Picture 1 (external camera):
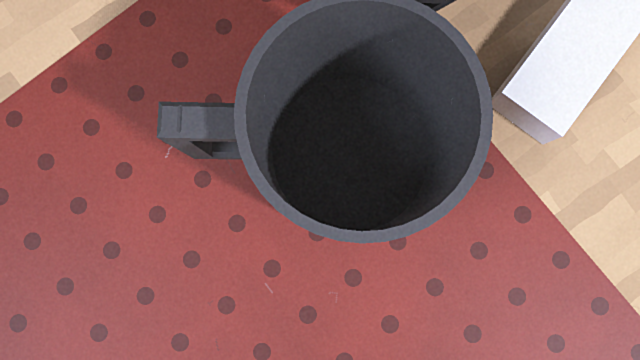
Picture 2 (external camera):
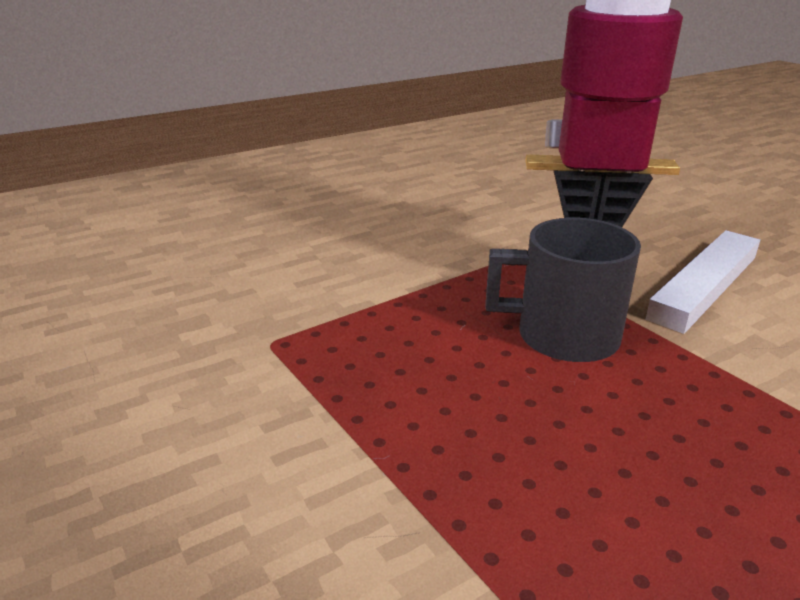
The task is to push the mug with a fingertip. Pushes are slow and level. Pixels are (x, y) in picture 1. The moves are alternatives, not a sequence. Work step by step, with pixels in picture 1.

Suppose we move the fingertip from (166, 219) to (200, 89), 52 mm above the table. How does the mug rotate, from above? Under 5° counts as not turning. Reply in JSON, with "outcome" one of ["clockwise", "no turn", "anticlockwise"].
Center of mass: (338, 141)
Looking along the push, its line passes 52 mm left of the center of mass.
Pushing on the left turns it clockwise.
Answer: {"outcome": "clockwise"}

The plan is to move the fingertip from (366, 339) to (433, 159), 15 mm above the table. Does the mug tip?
Center of mass: (338, 141)
The push is 15 mm up, and the edge of the base is 36 mm past the center of mass.
Tipping takes table friction over about 2.4, and most tables have less.
Answer: No.
